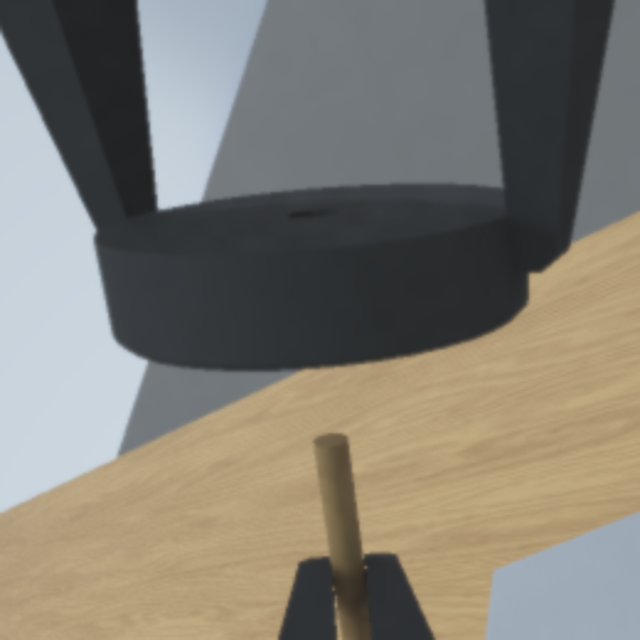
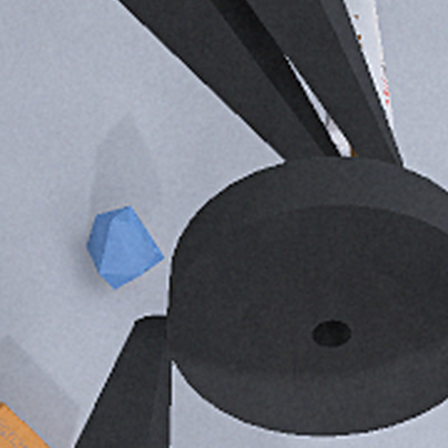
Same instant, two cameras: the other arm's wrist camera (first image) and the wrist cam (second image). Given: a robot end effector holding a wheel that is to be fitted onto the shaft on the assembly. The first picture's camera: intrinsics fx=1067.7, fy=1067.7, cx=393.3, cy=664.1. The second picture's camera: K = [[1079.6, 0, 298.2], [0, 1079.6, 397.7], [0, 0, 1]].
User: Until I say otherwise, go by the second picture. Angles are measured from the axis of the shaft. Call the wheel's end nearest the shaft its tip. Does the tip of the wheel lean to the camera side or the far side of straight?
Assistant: It leans to the camera side, by 4°.
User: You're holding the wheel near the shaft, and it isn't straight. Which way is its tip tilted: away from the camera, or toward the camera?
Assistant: toward
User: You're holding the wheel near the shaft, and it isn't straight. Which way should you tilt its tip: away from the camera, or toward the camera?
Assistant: away
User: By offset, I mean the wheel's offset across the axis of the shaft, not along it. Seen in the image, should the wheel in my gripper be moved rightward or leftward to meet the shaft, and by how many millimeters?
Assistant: Rightward, 6.9 mm
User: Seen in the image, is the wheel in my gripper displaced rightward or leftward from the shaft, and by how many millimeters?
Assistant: Leftward, 6.9 mm
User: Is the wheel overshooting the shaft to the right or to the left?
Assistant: left
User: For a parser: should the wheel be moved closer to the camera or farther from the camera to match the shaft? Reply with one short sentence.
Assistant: It should be moved farther from the camera.
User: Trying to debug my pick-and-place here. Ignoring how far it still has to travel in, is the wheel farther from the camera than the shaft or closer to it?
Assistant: Closer
